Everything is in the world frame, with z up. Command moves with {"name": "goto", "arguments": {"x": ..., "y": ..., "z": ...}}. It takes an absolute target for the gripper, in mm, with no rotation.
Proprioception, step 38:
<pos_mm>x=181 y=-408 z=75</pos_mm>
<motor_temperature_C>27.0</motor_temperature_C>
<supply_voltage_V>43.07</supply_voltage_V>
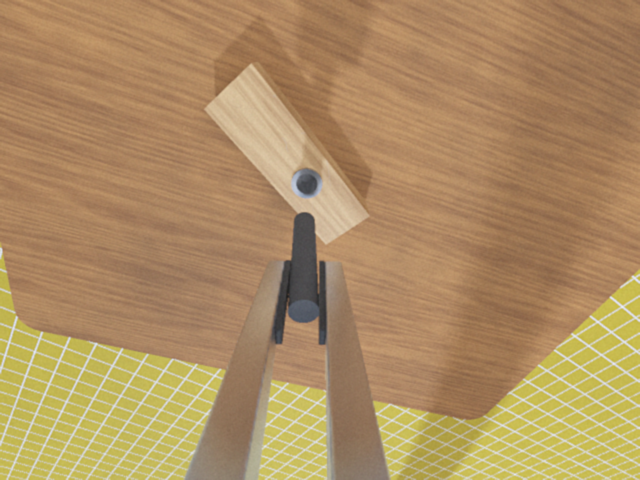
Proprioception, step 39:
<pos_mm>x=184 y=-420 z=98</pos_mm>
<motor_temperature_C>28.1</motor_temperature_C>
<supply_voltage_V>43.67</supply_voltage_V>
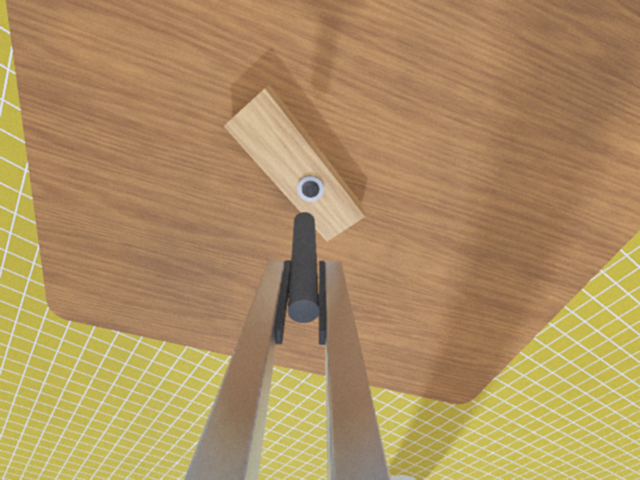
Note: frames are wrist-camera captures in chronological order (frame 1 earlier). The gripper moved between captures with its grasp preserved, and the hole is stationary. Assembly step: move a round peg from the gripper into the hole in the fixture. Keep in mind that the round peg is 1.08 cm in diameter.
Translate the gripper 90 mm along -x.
{"name": "goto", "arguments": {"x": 94, "y": -420, "z": 98}}
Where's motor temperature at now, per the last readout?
28.1 C
